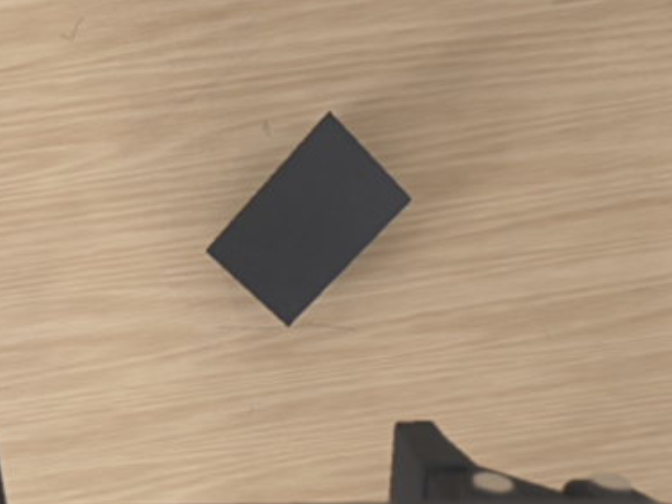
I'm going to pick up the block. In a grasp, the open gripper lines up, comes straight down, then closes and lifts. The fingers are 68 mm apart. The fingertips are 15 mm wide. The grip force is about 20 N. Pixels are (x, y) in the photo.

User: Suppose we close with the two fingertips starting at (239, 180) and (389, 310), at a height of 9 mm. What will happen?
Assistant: It's held firmly, and lifts cleanly.
